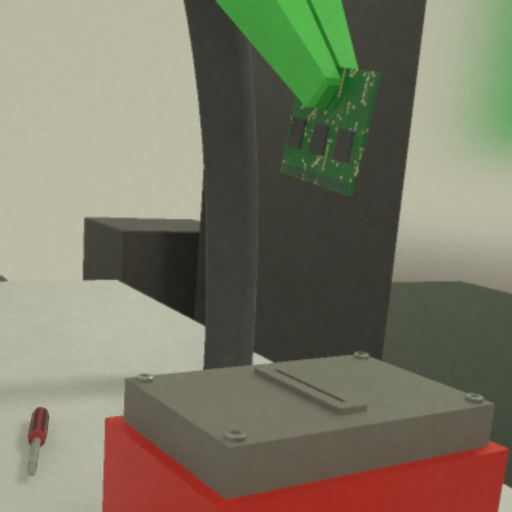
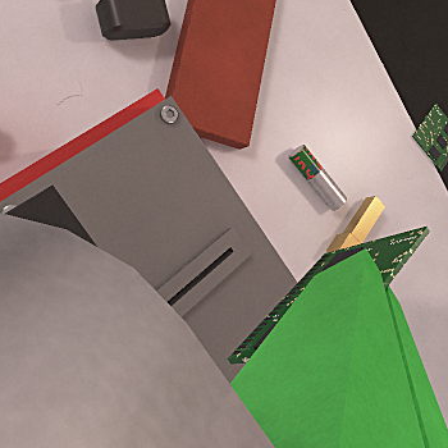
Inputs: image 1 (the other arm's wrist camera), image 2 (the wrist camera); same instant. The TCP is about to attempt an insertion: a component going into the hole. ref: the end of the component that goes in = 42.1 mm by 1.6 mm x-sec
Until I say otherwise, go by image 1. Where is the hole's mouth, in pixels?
[307, 384]
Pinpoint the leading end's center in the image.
[314, 183]
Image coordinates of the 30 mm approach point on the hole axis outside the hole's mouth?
[315, 306]
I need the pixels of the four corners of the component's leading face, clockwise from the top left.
[280, 171], [283, 172], [352, 196], [348, 195]
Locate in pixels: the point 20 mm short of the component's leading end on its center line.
[326, 126]
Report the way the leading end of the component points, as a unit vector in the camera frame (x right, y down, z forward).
[-0.17, 0.93, 0.33]
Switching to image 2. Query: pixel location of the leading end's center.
[281, 304]
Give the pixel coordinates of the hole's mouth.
[189, 286]
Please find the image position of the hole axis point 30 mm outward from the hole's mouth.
[226, 285]
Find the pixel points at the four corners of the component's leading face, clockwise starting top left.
[323, 254], [327, 258], [230, 363], [227, 358]
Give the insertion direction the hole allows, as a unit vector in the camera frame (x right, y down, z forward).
[-0.59, 0.18, 0.78]
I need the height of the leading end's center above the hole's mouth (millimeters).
74
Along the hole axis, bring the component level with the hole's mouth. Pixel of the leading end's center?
[174, 300]
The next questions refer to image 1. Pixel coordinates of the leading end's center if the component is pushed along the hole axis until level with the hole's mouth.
[295, 379]
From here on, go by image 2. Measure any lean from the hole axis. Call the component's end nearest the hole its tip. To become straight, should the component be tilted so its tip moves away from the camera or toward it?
It should be tilted so its tip moves away from the camera.
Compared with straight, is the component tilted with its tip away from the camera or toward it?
It's tilted with its tip toward the camera.
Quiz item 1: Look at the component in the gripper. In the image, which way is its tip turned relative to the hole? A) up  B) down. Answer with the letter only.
B
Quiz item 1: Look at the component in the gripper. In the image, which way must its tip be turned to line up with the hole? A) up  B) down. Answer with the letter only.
A
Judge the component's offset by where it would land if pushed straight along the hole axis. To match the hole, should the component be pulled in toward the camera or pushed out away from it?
Pushed out
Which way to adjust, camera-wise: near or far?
Far.
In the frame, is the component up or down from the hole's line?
It's down from the line in the frame.
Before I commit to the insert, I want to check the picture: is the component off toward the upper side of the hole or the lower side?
It's off toward the lower side in the picture.
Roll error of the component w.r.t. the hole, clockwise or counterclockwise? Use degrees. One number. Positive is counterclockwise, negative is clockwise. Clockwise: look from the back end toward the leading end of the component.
-1
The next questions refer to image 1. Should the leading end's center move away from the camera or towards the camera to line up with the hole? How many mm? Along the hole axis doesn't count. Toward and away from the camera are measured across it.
6 mm towards
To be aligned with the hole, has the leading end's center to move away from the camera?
no
